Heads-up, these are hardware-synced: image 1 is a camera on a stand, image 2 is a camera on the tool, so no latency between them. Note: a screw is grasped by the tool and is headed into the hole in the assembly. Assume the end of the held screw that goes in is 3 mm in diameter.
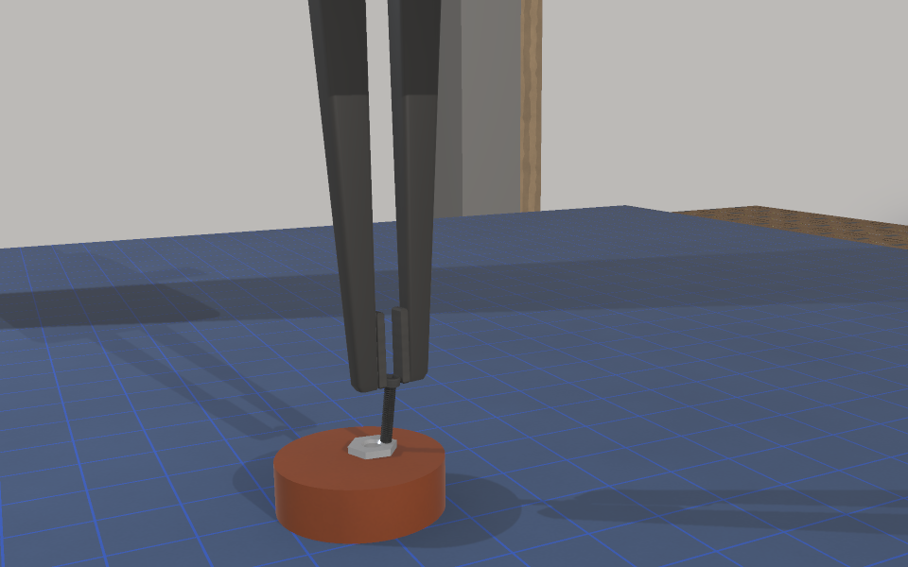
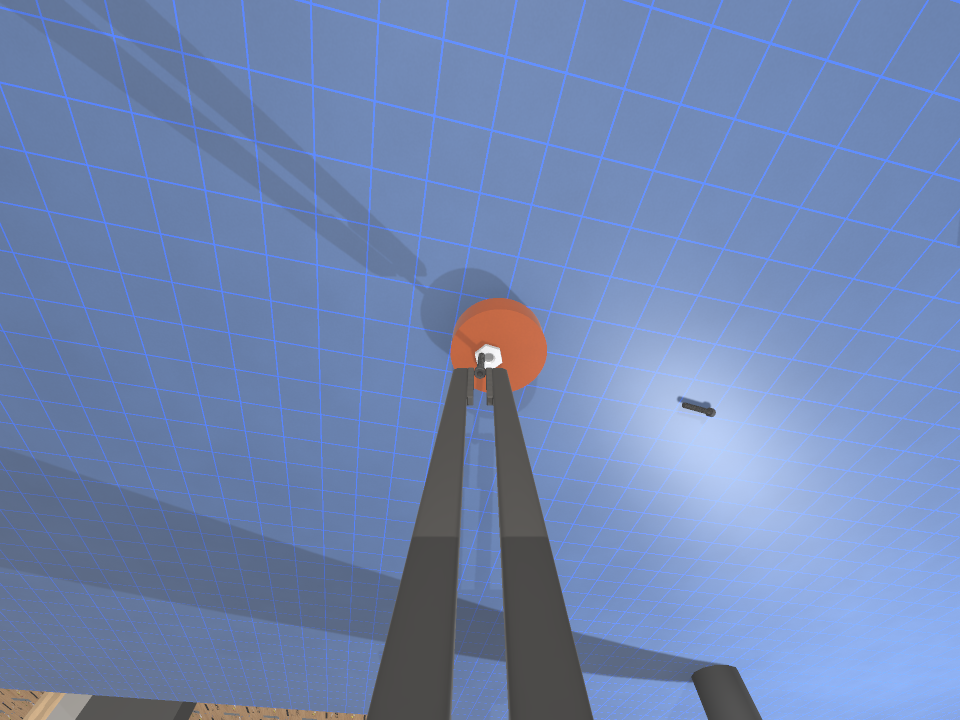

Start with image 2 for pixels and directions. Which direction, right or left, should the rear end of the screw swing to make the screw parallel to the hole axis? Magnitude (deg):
2° right

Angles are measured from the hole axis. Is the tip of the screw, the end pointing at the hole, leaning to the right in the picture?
Yes

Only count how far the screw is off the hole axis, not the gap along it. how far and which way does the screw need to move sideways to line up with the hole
3 mm right

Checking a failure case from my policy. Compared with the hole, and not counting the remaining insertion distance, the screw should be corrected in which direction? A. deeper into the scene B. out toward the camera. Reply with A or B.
A

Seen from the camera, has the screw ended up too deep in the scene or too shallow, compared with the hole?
Too shallow

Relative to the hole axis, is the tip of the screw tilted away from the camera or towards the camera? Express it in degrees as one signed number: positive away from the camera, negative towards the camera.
6

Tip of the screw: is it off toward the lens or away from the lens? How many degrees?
Away from the lens, 6°
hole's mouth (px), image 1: (372, 443)
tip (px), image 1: (386, 441)
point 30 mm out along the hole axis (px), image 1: (369, 325)
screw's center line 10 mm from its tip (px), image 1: (388, 403)
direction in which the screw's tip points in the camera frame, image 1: [-0.09, 0.97, 0.24]
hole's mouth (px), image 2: (488, 358)
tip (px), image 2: (481, 355)
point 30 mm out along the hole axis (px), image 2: (490, 400)
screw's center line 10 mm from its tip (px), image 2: (480, 365)
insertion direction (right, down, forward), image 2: [0.00, -0.51, 0.86]
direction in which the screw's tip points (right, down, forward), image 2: [0.05, -0.42, 0.91]
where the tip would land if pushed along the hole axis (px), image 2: (481, 355)
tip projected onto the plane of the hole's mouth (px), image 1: (386, 442)

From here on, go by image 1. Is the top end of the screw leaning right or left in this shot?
Right.

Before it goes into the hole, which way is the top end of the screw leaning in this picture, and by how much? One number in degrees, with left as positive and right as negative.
-5°
